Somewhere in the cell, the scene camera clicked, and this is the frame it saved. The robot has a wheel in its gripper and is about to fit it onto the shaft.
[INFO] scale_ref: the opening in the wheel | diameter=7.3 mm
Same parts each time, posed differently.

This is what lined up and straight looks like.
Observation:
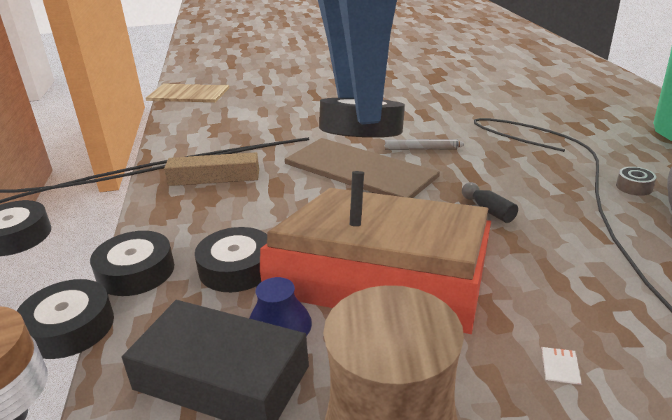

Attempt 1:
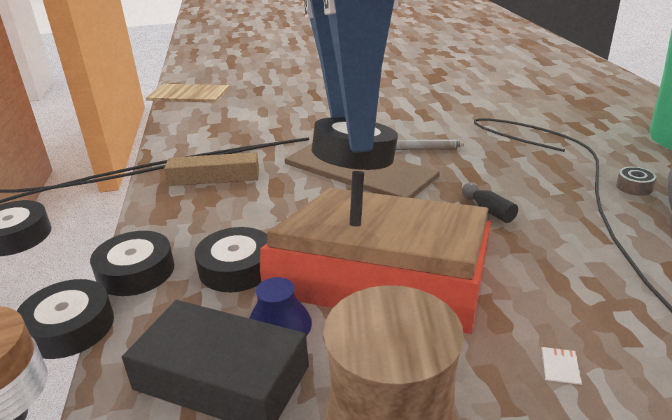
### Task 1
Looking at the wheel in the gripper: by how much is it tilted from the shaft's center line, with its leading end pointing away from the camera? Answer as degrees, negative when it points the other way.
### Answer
+6
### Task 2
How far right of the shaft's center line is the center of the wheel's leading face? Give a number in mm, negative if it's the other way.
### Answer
-3.9
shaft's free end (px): [358, 172]
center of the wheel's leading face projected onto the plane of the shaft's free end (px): [351, 172]

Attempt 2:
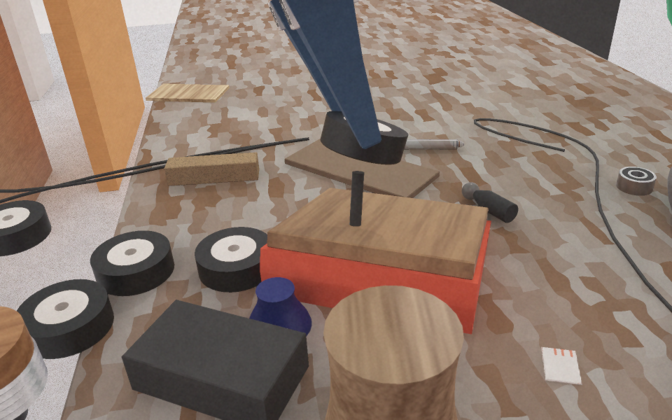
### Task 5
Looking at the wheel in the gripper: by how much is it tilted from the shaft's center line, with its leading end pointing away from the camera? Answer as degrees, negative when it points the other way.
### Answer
+2
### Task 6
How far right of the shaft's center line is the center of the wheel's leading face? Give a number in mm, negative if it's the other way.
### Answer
+0.4
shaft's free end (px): [358, 172]
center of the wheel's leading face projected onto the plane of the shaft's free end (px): [358, 172]

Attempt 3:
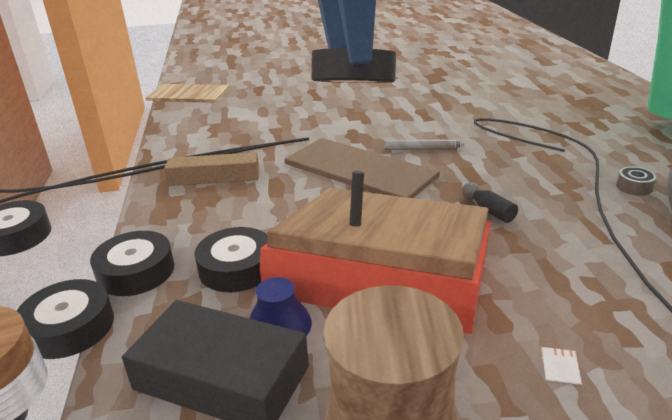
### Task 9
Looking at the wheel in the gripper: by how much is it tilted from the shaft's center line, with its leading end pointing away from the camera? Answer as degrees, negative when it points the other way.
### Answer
-6
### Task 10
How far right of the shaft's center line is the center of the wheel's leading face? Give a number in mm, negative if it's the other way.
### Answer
-5.8
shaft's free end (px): [358, 172]
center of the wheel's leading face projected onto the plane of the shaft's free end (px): [348, 168]
